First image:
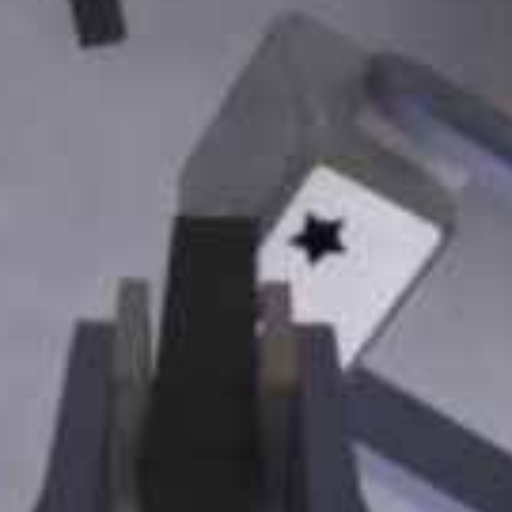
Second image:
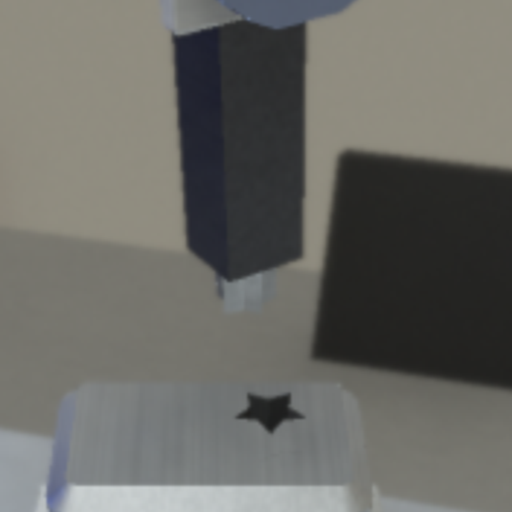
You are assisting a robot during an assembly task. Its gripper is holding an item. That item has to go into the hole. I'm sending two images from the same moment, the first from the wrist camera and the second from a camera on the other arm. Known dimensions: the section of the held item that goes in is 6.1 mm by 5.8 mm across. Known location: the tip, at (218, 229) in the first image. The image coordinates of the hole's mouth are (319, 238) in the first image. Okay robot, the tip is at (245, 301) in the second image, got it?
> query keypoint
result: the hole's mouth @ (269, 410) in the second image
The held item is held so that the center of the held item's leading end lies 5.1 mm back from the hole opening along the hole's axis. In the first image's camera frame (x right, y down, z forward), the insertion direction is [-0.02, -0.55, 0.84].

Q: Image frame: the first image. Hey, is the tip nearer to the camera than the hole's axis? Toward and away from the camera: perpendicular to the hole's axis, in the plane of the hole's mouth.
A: Yes
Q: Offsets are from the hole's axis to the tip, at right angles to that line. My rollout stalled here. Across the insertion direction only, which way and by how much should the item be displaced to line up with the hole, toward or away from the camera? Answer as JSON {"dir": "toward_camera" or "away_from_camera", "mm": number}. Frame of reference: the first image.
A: {"dir": "away_from_camera", "mm": 5.1}
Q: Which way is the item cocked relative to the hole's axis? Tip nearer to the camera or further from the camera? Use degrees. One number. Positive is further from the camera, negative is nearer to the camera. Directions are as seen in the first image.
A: -1
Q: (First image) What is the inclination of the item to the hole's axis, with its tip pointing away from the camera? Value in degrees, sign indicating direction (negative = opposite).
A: -1
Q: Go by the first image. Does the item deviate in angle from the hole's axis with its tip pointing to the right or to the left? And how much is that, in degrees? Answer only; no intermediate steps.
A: 3° right
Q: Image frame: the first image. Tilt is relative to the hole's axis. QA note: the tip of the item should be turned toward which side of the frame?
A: Left
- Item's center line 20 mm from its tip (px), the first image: (210, 335)
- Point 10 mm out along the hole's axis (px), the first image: (327, 284)
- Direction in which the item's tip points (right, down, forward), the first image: [0.03, -0.57, 0.82]
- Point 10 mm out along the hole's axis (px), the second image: (274, 318)
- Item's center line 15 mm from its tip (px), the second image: (241, 150)
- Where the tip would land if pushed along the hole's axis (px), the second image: (244, 345)
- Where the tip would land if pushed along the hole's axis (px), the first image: (216, 206)
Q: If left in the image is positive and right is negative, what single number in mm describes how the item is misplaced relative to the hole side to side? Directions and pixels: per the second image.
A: +2.7 mm
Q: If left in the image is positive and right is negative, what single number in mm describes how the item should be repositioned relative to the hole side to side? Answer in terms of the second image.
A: -2.7 mm
